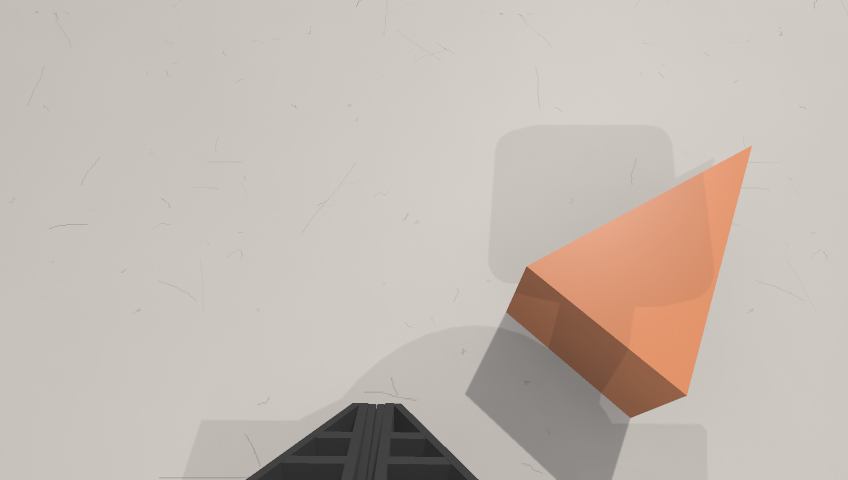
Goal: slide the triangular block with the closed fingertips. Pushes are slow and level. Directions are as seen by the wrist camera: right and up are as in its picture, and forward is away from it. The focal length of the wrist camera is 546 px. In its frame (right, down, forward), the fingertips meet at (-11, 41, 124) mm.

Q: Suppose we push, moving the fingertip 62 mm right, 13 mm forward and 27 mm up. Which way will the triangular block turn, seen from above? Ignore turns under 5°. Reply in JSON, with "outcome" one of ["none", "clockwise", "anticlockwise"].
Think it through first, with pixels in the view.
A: The push goes from (377, 419) to (629, 295).
In the view, it goes mostly right.
The center of mass is at (632, 286). Projected to the push's height, it's at (625, 293).
The push's line passes through the center of mass.
Pushing right, through the center of mass, slides it with almost no turn.
Answer: {"outcome": "none"}

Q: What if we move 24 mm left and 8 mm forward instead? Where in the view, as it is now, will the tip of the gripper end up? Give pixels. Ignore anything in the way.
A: (281, 408)
